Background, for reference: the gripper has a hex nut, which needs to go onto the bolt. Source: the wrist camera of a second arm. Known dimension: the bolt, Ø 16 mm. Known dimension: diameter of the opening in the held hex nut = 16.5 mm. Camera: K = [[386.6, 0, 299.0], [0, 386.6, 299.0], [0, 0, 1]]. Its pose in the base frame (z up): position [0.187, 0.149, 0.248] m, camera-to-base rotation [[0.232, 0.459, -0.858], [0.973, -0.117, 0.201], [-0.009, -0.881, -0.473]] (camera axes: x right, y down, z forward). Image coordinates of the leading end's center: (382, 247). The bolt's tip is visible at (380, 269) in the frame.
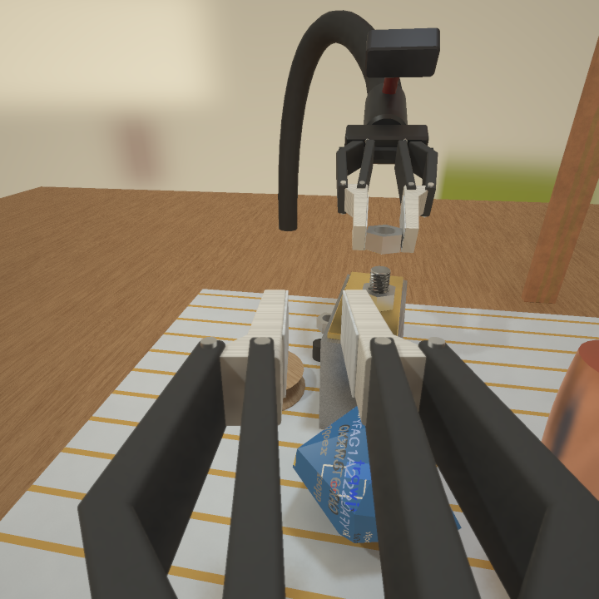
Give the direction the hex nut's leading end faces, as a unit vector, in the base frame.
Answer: [0.00, 0.00, -1.00]
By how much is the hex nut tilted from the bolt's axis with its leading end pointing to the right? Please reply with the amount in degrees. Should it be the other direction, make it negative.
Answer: 0
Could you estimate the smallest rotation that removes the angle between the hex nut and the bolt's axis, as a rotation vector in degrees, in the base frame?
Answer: [0, 0, 0]
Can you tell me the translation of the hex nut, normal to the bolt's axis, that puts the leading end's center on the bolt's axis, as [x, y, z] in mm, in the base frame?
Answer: [0.0, 0.0, 0.0]
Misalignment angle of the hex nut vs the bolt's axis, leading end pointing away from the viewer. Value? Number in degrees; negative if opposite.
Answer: 0
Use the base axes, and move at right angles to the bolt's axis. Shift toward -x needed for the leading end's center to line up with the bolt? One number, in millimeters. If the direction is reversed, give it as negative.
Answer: 0.0
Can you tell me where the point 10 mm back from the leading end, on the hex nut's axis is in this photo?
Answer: (384, 235)
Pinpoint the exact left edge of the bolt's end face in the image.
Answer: (371, 268)
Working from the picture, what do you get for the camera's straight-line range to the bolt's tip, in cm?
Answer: 31.1 cm
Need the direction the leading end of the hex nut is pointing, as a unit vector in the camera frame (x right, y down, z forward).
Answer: [0.01, 0.88, 0.48]
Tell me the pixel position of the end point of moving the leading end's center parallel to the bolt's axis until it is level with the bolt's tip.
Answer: (380, 269)
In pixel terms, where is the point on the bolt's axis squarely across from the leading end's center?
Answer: (382, 247)
